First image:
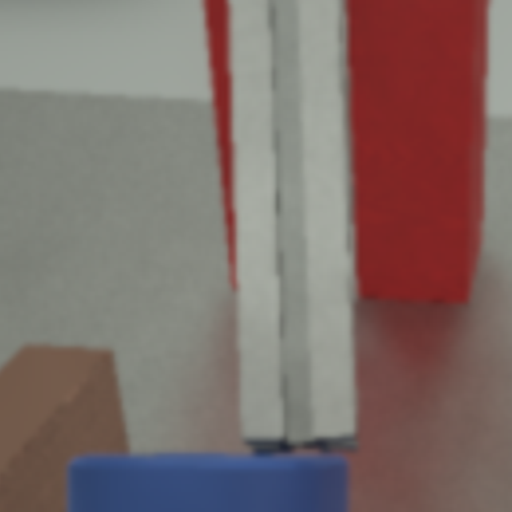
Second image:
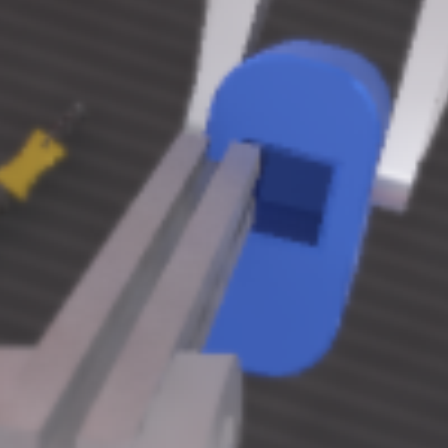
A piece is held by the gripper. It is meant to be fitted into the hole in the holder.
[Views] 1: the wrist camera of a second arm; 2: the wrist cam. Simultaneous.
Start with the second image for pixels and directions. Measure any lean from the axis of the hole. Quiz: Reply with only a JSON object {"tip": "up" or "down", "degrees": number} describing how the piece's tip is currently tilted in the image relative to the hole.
{"tip": "up", "degrees": 8.6}

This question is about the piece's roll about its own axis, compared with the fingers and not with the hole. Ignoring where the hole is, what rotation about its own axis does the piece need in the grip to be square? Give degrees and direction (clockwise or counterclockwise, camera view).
8.0° counterclockwise

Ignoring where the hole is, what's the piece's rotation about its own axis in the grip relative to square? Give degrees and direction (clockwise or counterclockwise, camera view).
8.0° clockwise

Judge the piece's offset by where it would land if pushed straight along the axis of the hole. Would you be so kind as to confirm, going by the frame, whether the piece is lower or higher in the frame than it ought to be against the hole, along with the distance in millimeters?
Higher, 2.6 mm

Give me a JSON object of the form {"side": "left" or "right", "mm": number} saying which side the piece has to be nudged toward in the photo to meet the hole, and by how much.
{"side": "right", "mm": 8.0}

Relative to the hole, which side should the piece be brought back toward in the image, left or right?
Right

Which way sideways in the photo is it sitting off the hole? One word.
left
